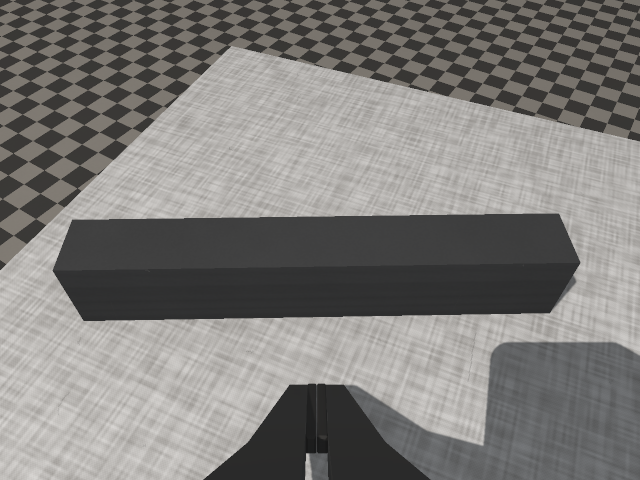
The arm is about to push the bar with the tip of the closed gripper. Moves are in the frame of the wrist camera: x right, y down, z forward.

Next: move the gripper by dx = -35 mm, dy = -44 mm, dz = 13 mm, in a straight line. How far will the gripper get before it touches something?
About 36 mm

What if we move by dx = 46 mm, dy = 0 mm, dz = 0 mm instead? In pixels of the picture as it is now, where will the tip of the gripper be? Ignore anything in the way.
(489, 390)

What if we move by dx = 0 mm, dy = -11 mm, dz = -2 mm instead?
(316, 348)

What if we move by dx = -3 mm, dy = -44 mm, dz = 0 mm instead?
(305, 225)
